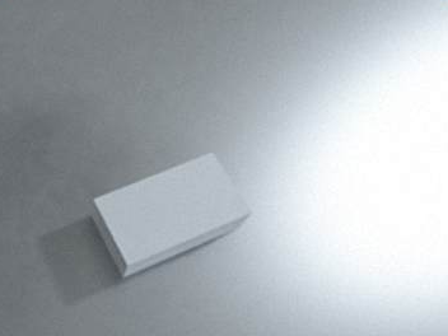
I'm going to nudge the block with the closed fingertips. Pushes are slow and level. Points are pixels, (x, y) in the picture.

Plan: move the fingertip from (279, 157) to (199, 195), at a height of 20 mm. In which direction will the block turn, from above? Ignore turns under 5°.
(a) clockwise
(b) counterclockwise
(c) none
c
